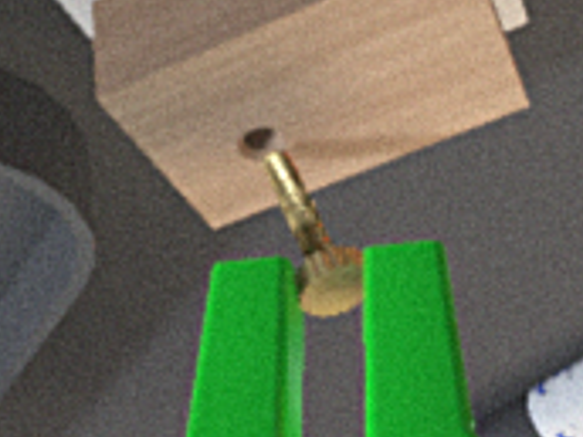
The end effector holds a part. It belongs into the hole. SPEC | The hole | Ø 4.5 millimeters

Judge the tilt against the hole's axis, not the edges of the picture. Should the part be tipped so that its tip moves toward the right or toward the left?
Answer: Its tip should move toward the right.

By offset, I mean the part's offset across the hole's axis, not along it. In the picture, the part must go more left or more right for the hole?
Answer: More left

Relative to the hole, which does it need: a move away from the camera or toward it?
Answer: toward

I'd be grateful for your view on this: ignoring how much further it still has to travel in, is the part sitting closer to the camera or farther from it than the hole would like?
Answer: farther
